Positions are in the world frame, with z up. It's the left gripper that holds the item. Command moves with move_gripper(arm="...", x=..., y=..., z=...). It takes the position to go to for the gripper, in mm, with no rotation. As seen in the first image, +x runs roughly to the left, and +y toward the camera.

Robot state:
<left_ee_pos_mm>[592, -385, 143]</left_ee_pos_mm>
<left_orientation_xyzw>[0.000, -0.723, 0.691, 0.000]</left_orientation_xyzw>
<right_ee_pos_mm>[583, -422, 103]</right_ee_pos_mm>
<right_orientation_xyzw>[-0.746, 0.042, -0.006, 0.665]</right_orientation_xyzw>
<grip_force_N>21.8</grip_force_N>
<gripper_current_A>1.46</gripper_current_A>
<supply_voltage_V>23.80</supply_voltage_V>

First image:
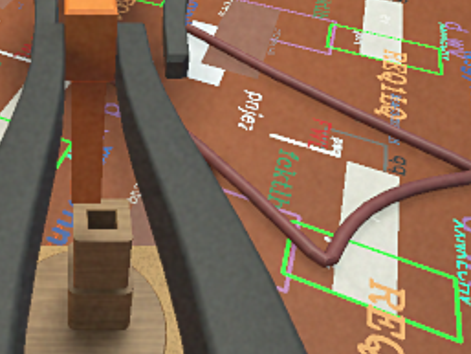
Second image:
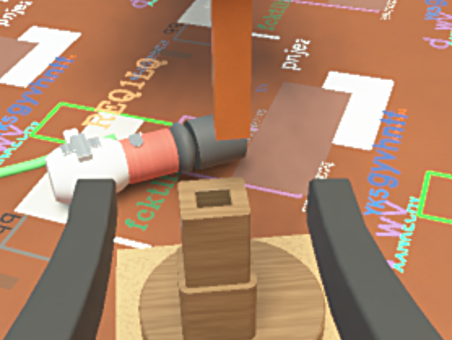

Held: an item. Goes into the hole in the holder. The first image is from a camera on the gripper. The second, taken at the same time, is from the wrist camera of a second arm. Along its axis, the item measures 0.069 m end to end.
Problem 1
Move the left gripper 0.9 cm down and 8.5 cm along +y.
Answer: move_gripper(arm="left", x=592, y=-300, z=134)
